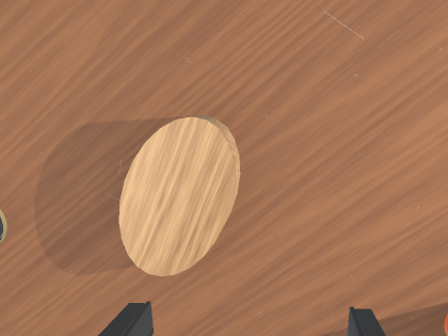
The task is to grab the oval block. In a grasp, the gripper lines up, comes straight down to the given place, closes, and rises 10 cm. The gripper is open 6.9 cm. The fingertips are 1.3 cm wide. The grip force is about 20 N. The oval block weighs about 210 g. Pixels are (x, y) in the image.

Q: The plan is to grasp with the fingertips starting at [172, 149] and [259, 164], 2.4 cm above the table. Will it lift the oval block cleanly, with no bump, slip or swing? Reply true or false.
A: false
